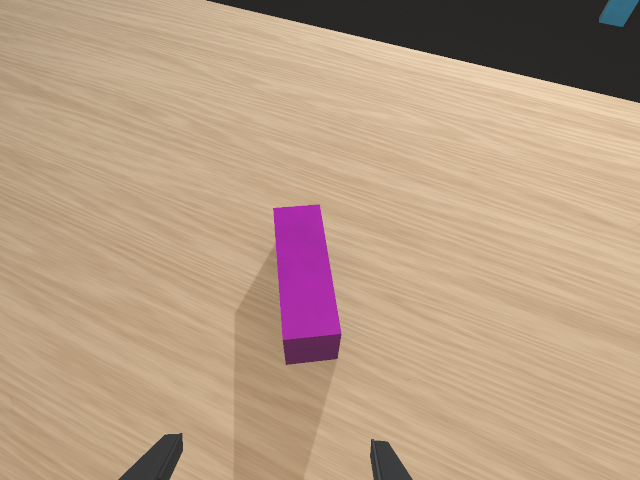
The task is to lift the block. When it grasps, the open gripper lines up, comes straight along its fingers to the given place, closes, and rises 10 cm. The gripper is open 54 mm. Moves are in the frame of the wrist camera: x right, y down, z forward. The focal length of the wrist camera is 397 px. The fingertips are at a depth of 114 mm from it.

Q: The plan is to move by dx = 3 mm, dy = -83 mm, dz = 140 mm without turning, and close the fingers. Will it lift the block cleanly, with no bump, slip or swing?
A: No

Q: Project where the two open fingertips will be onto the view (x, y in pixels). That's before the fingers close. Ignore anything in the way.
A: (262, 200) and (347, 203)

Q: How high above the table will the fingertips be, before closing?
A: 51 mm

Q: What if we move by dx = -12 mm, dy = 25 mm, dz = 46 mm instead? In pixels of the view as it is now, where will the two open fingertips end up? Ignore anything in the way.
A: (192, 446) and (326, 450)

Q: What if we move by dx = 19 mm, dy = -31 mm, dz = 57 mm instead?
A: (273, 302) and (398, 306)
